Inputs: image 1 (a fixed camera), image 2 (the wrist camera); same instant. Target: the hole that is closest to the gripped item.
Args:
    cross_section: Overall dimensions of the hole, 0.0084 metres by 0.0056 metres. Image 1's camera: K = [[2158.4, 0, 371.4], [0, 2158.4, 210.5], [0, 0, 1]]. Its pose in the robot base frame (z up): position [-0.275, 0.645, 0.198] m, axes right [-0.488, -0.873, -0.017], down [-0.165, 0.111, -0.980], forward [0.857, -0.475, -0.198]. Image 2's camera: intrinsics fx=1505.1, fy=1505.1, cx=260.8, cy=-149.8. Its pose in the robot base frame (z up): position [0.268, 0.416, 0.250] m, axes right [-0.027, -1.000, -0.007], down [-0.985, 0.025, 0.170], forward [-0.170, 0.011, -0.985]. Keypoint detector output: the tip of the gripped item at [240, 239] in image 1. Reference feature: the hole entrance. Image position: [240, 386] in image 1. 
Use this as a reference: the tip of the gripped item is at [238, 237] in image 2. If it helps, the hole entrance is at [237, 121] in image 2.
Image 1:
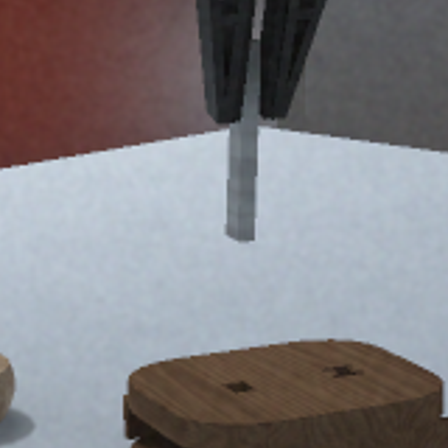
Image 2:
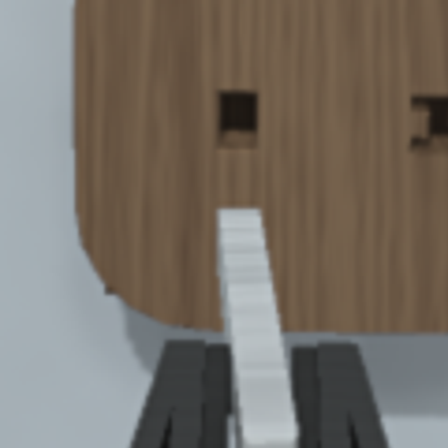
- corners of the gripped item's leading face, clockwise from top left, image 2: [223, 211], [254, 211], [253, 263], [222, 263]
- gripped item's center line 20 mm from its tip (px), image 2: [248, 316]
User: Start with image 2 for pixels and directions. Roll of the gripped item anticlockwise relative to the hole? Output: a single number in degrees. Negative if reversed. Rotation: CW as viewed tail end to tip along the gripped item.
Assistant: 0
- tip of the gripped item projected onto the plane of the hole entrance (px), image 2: [244, 124]
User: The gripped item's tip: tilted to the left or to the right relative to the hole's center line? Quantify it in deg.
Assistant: left, 4°
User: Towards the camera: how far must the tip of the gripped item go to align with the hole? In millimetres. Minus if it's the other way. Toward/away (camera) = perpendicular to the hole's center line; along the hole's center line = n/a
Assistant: 0.3
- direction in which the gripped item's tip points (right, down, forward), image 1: [-0.04, 0.99, 0.15]
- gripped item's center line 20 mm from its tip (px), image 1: [242, 158]
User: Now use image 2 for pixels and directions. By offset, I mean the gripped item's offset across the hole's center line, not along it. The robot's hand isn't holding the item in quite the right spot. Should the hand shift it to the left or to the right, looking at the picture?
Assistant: It should shift it to the left.
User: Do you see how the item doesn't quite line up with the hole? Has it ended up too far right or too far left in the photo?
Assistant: It's ended up too far right.
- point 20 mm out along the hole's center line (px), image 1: [238, 308]
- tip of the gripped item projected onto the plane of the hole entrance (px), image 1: [244, 386]
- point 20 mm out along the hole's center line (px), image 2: [234, 176]
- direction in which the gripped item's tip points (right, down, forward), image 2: [-0.07, -0.15, 0.99]
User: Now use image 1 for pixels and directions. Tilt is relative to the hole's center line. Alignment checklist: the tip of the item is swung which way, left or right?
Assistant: left
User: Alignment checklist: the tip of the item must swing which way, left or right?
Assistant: right
